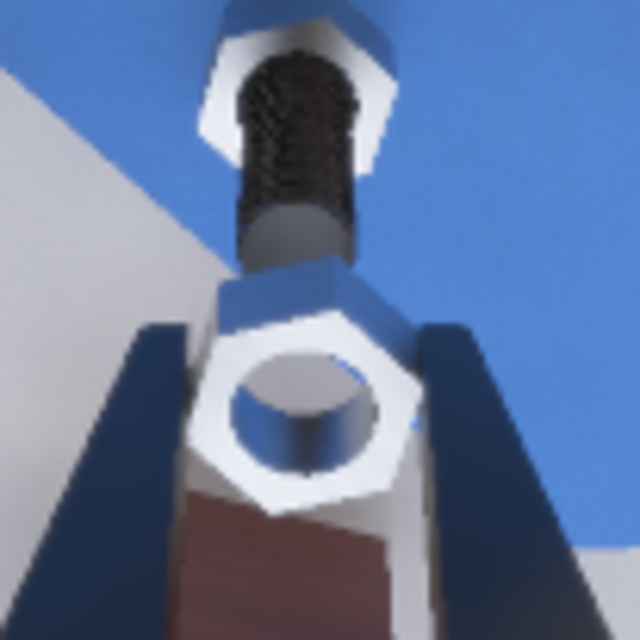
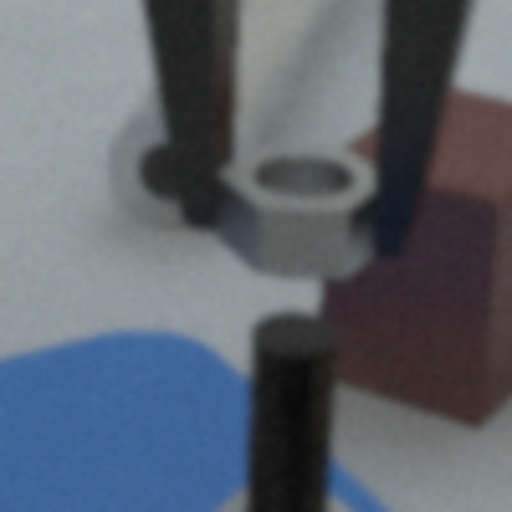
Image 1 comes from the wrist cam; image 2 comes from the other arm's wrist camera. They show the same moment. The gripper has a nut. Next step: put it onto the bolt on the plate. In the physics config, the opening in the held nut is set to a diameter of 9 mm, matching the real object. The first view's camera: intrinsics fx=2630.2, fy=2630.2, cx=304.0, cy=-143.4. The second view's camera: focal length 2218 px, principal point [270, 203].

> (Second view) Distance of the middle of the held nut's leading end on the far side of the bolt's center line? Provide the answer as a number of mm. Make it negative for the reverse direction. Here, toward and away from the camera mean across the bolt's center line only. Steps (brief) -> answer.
The second view: leading end at [300, 246], bolt at [294, 330]
The first view: leading end at [303, 352], bolt at [296, 253]
Let g be the gap along the axis, d the offset away from the second view's camera, and s the offset to the right in the second view
s ≈ 0.2 mm
In the second view it looks 7.5 mm out along the axis: 0.87 g + 0.49 d = 7.5
In the first view it looks 6.1 mm out along the axis: 0.5 g + 0.84 d + 0.19 s = 6.1
Solving: g = 6.9 mm, d = 3.1 mm
Answer: +3.1
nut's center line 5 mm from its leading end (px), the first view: [303, 397]
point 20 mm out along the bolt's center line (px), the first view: [295, 431]
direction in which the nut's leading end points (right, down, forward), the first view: [0.00, -0.37, 0.93]
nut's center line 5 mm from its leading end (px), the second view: [302, 195]
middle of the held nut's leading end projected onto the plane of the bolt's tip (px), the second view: [297, 313]
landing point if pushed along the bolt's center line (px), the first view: [303, 295]
